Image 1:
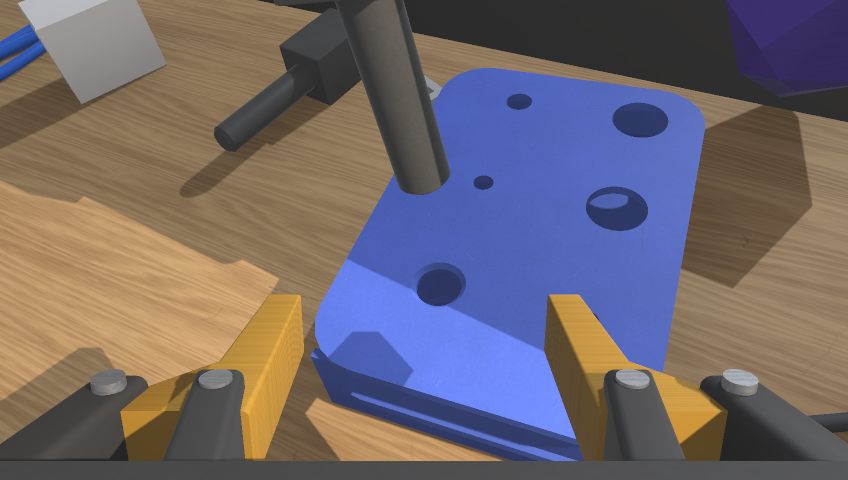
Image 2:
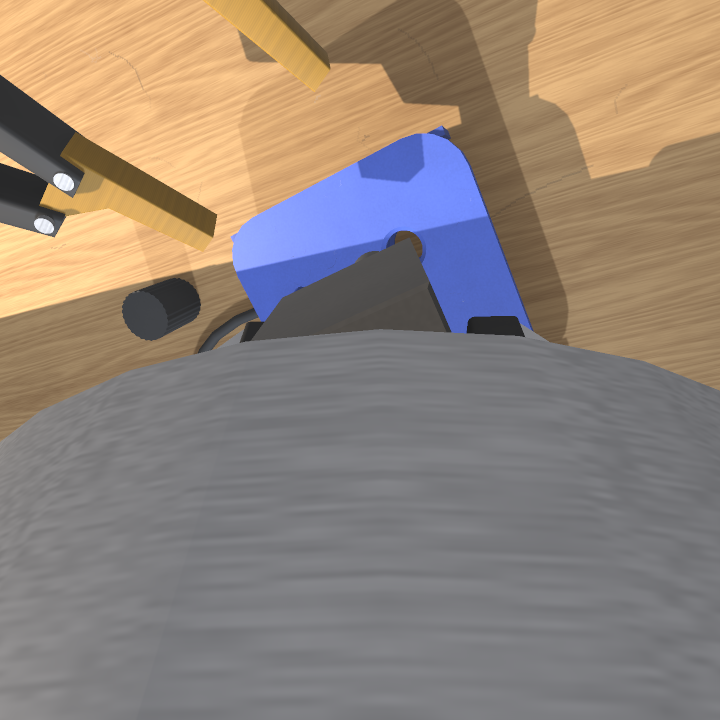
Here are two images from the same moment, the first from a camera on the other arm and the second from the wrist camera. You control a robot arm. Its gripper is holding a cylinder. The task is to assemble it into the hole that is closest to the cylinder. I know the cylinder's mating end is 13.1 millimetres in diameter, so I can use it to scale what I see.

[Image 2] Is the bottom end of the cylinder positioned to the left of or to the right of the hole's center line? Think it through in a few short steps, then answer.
Tip at (375, 273), hole at (403, 250)
Gap along the axis ≈ 43.5 mm
Pushed straight in, it lands at (400, 249)
Its miss has a component of 3.4 px to the left
Scale that way ≈ 2.77 px/mm
Offset = 3.4 / 2.77 = 1.2 mm
Answer: left
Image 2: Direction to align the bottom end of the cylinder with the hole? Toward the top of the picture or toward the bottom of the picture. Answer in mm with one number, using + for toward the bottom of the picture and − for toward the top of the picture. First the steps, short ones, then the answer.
Tip at (375, 273), hole at (403, 250)
Gap along the axis ≈ 43.5 mm
Pushed straight in, it lands at (400, 249)
Its miss has a component of 0.0 px toward the top of the picture
Scale that way ≈ 2.83 px/mm
Offset = 0.0 / 2.83 = 0.0 mm
Answer: 0.0
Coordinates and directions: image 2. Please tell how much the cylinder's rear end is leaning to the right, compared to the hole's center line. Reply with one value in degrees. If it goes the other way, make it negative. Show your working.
Tip at (375, 273)
50 mm back along its center line: (374, 326)
If it were straight, that would be at (321, 325)
The difference has a component of 51.9 px to the right
At about 5.17 px/mm, that's 51.9 / 5.17 = 10.0 mm
Its rear end leans asin(10.0 / 50) = 12° that way, so its tip points to the left
Answer: +12
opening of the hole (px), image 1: (438, 284)
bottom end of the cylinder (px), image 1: (425, 181)
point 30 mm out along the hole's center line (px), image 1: (427, 216)
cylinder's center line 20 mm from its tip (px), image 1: (403, 111)
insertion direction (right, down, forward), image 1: [0.11, 0.64, 0.76]
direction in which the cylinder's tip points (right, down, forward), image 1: [0.25, 0.73, 0.64]
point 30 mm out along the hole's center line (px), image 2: (388, 265)
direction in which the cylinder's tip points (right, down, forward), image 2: [0.03, -0.36, 0.93]
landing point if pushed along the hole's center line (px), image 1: (441, 286)
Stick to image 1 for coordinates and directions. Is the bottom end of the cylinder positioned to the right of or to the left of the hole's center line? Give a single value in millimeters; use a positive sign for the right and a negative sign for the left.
+0.7
